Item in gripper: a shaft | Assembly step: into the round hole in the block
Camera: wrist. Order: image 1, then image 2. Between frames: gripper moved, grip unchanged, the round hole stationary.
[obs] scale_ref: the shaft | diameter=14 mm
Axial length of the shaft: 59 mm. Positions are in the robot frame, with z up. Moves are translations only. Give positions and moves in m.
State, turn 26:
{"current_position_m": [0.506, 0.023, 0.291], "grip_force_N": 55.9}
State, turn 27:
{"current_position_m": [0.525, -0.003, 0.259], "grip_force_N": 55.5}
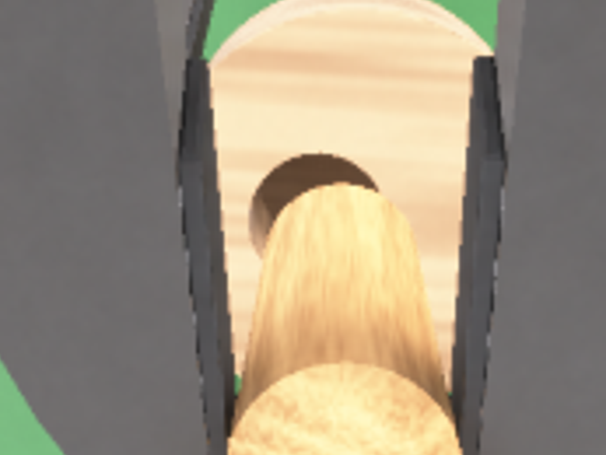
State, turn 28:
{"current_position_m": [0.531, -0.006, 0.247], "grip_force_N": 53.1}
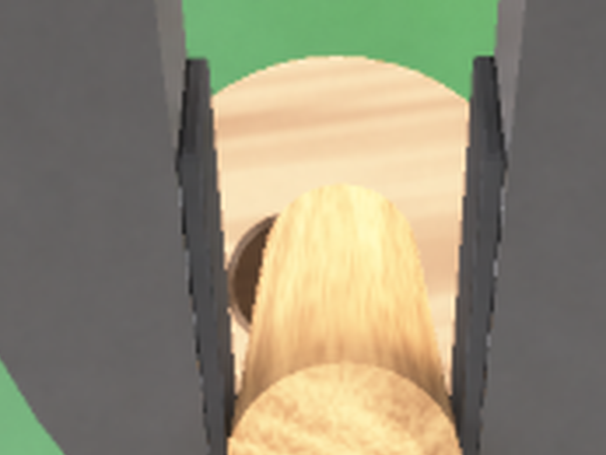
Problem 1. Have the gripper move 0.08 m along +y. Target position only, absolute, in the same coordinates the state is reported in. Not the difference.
[0.531, 0.074, 0.247]

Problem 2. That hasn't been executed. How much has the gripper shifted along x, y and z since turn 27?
[0.006, -0.003, -0.012]
